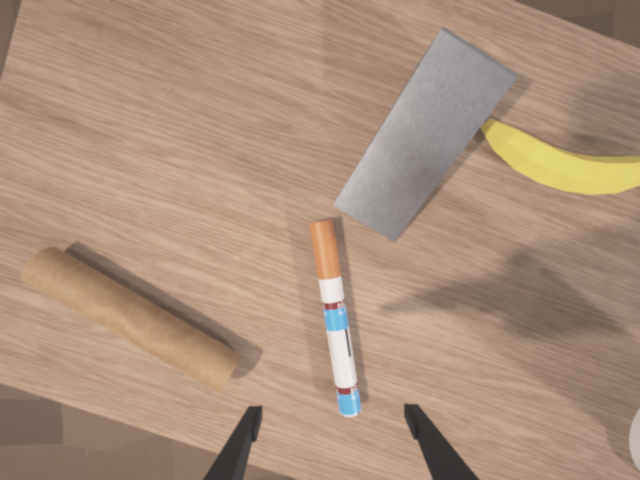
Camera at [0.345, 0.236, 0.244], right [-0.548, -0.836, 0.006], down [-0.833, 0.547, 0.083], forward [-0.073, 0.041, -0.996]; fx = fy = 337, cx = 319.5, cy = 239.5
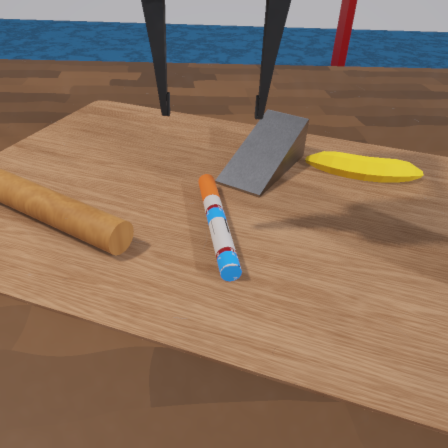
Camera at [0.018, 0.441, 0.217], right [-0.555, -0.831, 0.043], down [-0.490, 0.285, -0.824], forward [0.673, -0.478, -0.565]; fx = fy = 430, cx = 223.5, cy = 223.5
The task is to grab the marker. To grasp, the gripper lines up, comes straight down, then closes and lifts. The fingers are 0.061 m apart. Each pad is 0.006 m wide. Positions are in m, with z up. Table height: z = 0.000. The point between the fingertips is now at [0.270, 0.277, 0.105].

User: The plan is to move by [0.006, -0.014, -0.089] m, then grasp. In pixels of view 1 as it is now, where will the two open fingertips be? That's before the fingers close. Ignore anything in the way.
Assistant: [295, 318] and [383, 317]

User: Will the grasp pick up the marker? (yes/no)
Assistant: no
